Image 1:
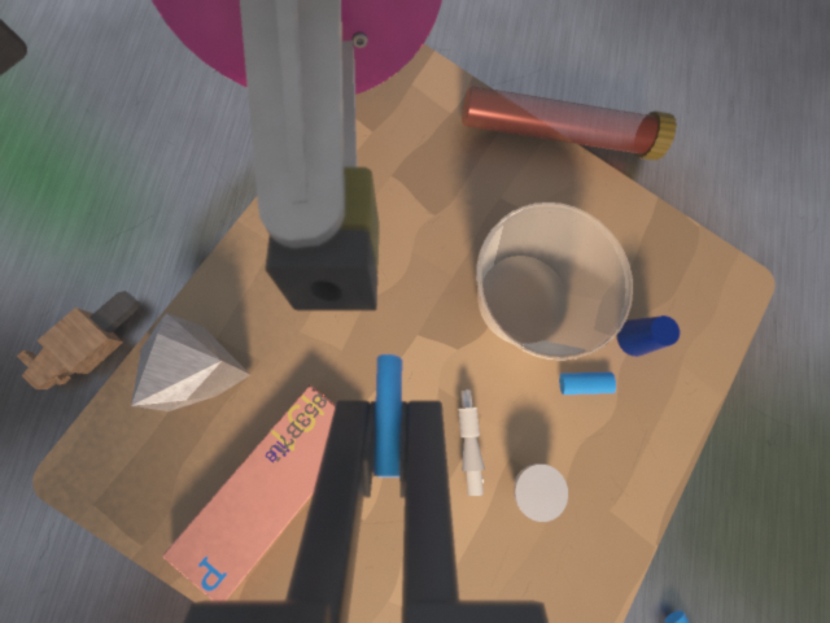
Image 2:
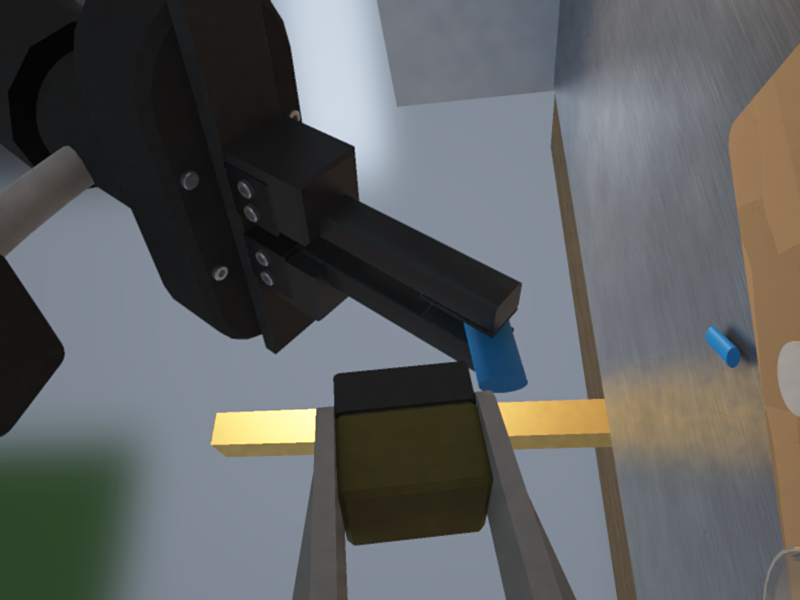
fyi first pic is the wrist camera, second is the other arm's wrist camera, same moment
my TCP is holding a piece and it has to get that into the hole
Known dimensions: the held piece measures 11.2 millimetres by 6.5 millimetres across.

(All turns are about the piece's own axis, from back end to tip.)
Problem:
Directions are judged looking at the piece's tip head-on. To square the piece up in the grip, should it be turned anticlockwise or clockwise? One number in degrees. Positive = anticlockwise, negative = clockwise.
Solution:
6

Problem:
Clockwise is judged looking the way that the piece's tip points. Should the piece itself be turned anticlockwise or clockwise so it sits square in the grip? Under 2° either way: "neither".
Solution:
Clockwise

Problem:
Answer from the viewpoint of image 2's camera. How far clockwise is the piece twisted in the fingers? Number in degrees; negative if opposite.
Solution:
6
